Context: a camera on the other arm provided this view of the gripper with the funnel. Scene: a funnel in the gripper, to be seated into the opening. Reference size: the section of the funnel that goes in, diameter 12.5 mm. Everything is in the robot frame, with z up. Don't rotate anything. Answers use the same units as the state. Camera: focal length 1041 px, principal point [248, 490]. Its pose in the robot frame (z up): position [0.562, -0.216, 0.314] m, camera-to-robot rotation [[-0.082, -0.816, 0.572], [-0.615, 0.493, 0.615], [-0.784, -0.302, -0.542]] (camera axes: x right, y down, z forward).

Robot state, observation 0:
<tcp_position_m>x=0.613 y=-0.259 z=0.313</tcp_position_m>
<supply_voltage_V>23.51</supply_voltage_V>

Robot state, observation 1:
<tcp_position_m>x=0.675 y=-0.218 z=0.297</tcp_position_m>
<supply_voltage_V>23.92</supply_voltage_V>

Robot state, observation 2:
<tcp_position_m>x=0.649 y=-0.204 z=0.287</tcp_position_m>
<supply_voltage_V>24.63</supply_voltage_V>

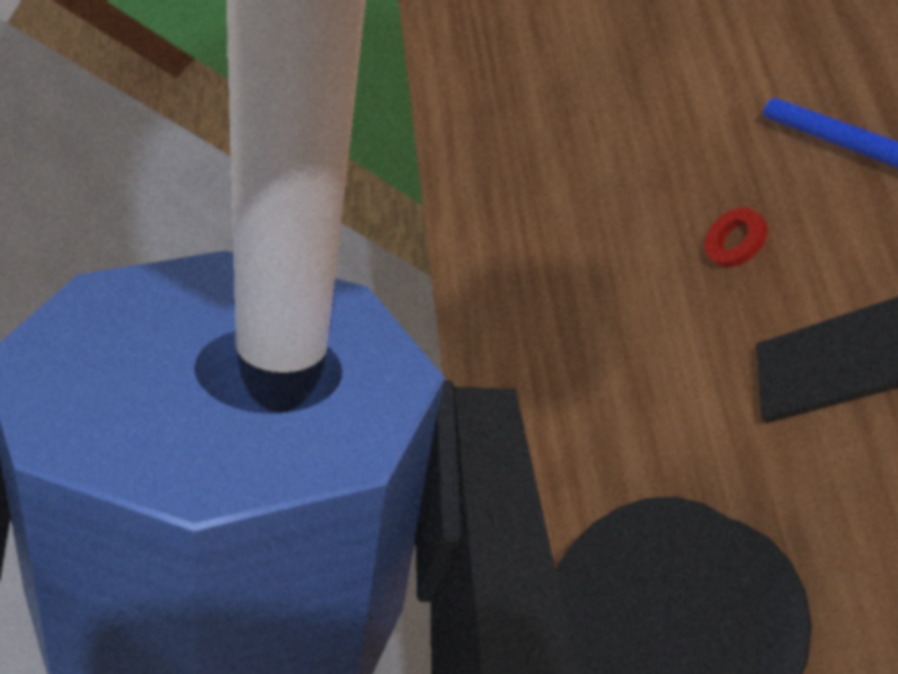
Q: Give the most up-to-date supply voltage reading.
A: 24.63 V
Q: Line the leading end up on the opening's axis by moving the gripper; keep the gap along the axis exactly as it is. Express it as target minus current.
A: x=-0.004 y=0.000 z=0.002
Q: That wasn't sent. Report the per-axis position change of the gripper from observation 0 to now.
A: x=0.036 y=0.055 z=-0.026
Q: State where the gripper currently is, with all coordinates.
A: x=0.649 y=-0.204 z=0.287
